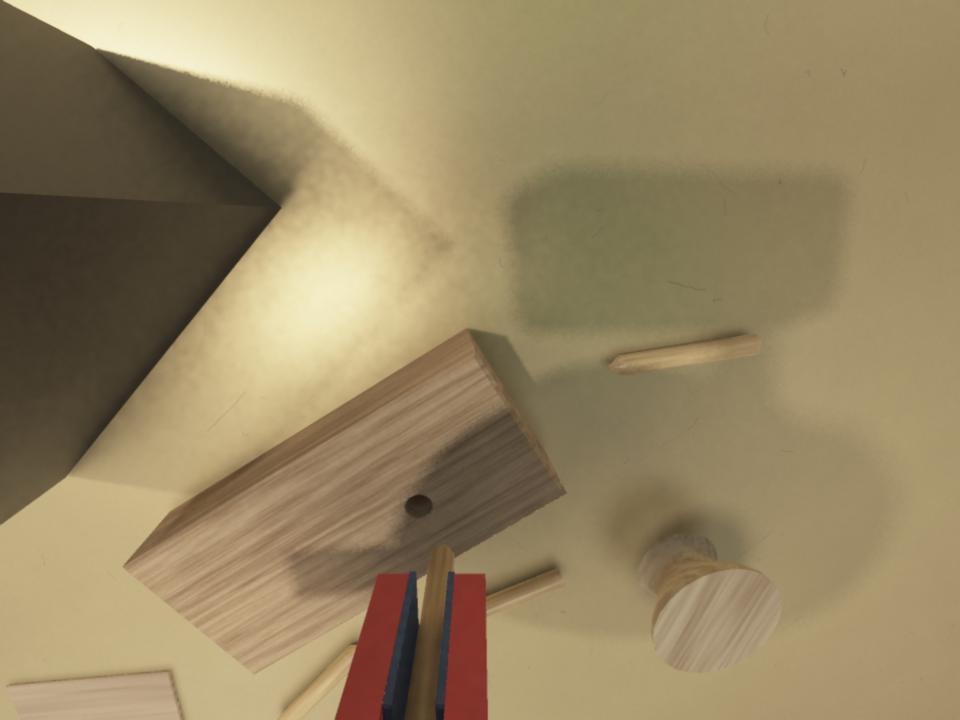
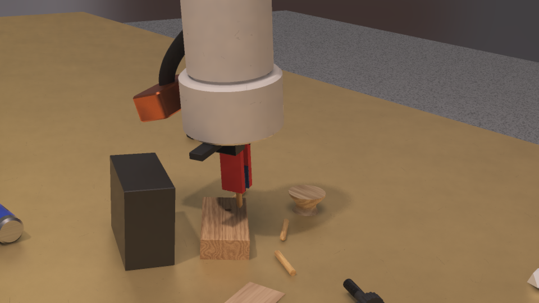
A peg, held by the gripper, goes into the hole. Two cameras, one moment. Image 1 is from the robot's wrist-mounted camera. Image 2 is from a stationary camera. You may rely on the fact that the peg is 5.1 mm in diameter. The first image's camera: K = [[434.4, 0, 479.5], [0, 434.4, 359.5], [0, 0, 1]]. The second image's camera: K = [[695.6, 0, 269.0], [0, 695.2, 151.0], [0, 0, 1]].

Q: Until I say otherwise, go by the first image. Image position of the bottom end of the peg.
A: (443,546)
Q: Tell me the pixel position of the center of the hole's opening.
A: (418,506)
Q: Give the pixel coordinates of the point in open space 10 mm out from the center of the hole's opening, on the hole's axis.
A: (418,540)
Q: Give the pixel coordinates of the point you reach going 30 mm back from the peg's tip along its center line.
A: (426,689)
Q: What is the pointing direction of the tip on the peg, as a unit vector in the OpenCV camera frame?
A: [0.00, -0.28, 0.96]
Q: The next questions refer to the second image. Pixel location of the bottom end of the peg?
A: (239,207)
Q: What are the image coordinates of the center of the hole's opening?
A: (228,209)
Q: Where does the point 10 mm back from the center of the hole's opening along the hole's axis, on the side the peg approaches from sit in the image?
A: (228,199)
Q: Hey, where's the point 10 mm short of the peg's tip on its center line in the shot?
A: (239,197)
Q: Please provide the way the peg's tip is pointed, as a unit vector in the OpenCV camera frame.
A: [0.03, 0.91, 0.42]
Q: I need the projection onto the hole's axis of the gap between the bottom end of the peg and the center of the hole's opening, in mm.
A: 2.3 mm
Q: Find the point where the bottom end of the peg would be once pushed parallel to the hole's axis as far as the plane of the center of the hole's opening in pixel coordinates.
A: (239,210)
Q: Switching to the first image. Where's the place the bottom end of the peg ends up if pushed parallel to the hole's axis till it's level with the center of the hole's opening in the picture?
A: (443,539)
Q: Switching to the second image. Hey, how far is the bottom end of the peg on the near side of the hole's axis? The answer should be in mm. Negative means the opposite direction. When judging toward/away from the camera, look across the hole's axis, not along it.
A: 0.0
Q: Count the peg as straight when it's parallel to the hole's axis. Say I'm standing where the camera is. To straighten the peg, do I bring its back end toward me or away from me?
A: Away
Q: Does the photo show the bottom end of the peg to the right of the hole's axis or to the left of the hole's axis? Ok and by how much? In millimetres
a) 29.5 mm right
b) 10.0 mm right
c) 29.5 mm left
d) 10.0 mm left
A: b
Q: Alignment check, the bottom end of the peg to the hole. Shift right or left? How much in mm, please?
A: left, 10.0 mm
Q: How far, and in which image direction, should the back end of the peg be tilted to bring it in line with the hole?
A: 5° to the right
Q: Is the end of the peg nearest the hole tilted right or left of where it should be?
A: right
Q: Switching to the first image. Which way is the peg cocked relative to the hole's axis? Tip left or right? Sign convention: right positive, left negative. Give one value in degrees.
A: 7
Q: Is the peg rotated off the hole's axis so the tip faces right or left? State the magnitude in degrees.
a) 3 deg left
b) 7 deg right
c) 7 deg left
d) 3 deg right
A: b
